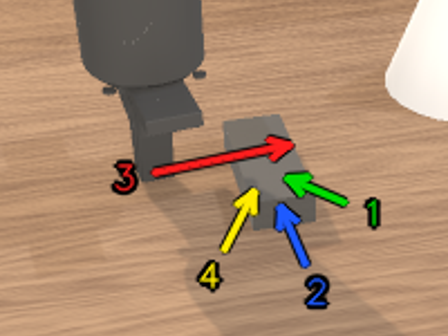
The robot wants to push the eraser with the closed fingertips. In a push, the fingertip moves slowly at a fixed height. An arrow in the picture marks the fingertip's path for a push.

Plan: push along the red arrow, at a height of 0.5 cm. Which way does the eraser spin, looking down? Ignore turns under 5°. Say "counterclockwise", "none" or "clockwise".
clockwise
